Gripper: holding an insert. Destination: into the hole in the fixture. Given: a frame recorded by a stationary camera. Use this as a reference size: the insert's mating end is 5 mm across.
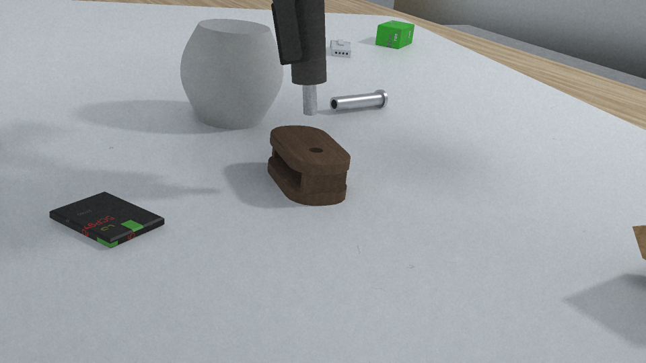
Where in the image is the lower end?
(310, 113)

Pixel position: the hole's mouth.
(315, 149)

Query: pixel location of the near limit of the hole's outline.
(315, 152)

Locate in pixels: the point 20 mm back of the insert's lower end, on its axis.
(308, 58)

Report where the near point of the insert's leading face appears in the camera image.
(310, 115)

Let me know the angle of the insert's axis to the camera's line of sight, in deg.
74°

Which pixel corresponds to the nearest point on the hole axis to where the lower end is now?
(319, 115)

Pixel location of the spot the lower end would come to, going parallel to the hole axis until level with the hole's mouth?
(306, 148)

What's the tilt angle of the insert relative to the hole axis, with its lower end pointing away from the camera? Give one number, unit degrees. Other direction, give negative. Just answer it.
-1

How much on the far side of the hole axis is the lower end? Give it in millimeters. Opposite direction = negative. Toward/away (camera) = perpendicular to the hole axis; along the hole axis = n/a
0.5

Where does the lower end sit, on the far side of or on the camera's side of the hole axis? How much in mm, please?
Far side, 0.5 mm

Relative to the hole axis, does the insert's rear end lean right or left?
Left

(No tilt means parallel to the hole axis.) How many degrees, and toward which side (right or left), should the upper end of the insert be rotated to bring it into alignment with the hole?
8° to the right
